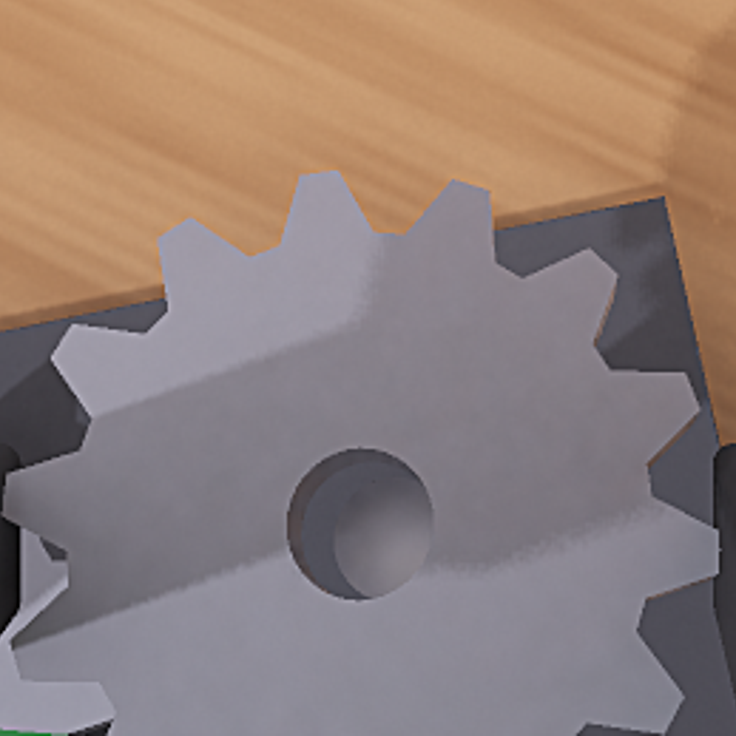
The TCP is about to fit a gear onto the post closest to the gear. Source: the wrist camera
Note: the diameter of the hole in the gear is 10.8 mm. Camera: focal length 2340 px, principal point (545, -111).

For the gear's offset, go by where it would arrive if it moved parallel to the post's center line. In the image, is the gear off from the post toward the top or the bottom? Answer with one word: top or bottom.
bottom
